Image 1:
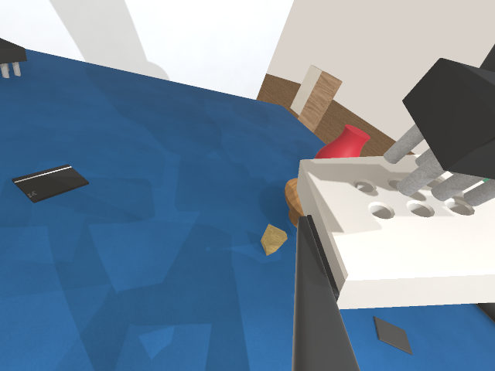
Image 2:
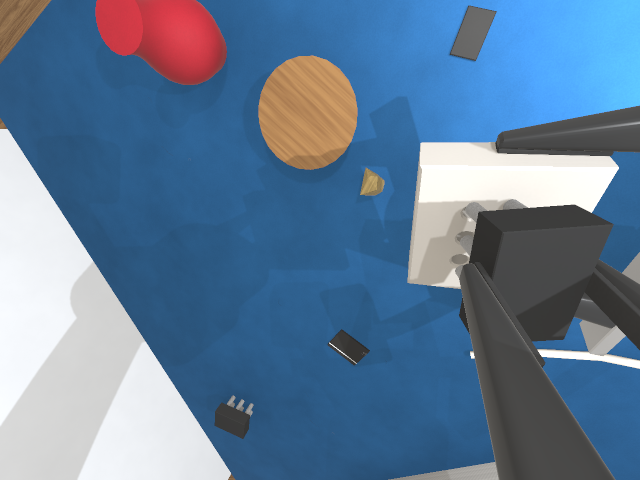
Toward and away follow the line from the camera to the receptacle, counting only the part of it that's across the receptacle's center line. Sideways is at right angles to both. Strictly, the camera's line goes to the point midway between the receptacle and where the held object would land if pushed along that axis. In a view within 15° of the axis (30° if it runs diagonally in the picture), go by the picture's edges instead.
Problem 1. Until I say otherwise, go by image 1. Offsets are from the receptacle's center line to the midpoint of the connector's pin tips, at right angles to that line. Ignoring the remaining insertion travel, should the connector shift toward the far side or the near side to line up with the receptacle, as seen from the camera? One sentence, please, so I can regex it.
It should shift toward the near side.
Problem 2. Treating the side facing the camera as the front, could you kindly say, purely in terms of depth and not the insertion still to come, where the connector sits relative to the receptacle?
Behind it
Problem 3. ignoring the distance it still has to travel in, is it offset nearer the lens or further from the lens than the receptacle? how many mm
further from the lens, 4.5 mm
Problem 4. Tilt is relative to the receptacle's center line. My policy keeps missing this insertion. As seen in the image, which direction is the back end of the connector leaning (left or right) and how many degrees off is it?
Right, 21 degrees
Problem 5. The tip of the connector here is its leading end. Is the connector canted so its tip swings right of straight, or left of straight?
Left
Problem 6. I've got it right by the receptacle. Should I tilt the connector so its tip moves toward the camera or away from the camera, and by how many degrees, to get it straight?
Tip toward the camera, 2°
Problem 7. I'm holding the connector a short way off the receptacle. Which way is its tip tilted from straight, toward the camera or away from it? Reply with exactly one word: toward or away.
away
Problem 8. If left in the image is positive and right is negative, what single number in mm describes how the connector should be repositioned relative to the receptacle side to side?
+2.6 mm
